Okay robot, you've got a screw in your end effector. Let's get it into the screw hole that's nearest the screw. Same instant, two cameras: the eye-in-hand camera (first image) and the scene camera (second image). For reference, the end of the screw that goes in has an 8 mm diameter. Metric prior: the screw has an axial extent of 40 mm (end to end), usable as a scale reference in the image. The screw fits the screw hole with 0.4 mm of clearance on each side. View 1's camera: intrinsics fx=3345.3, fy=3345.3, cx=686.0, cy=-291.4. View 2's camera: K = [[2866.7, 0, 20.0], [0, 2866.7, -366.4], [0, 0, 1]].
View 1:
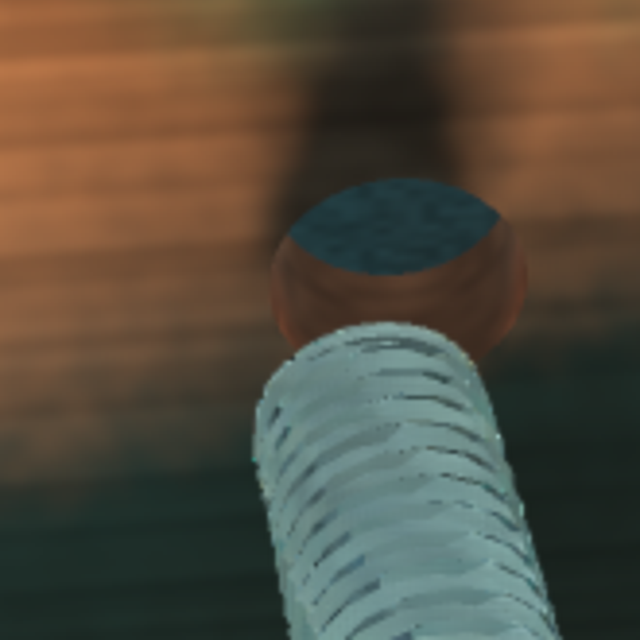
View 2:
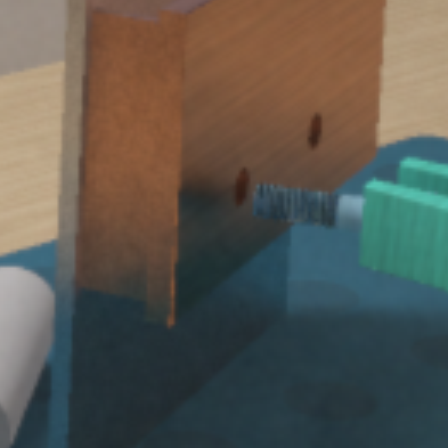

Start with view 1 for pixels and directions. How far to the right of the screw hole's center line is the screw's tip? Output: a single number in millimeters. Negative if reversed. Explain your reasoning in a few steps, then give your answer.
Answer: Tip at x=368, y=411, screw hole at x=398, y=284
Gap along the axis ≈ 4.4 mm
Pushed straight in, it lands at x=364, y=328
Its miss has a component of 37.3 px to the left
Scale that way ≈ 29.33 px/mm
Offset = 37.3 / 29.33 = 1.3 mm
=> -1.3
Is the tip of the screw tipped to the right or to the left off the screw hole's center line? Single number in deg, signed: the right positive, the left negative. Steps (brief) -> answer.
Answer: Tip at x=368, y=411
10 mm back along its center line: x=420, y=619
If it were straight, that would be at x=380, y=626
The difference has a component of 40.8 px to the right
At about 32.8 px/mm, that's 40.8 / 32.8 = 1.2 mm
Its rear end leans asin(1.2 / 10) = 7° that way, so its tip points to the left
=> -7
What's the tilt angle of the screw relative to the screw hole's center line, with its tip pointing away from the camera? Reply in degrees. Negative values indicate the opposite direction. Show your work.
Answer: If it were straight, the screw would be seen about 40° from end-on
It's seen about 40° from end-on
Its rear end leans 40 - 40 = 0°
=> 0
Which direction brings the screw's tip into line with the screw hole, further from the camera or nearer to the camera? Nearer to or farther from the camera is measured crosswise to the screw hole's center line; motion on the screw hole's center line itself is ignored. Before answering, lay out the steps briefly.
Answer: View 1: tip at x=368, y=411, screw hole at x=398, y=284
View 2: tip at x=257, y=199, screw hole at x=241, y=186
Let g be the gap along the axis, d the offset away from view 1's camera, and s the offset to the right in view 1
s ≈ -1.3 mm
In view 1 it looks 4.1 mm out along the axis: 0.62 g + 0.79 d + 0.01 s = 4.1
In view 2 it looks 3.9 mm out along the axis: 0.94 g + 0.12 d + 0.32 s = 3.9
Solving: g = 4.4 mm, d = 1.8 mm
=> Nearer
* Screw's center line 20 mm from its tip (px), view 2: x=344, y=212
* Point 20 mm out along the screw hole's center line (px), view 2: x=325, y=203
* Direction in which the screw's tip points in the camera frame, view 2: [-0.94, -0.08, 0.32]
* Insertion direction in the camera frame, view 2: [-0.89, -0.10, 0.44]
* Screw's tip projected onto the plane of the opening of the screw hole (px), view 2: x=238, y=196
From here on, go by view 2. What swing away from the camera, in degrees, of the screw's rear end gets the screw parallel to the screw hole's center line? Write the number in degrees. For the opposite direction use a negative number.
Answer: -7
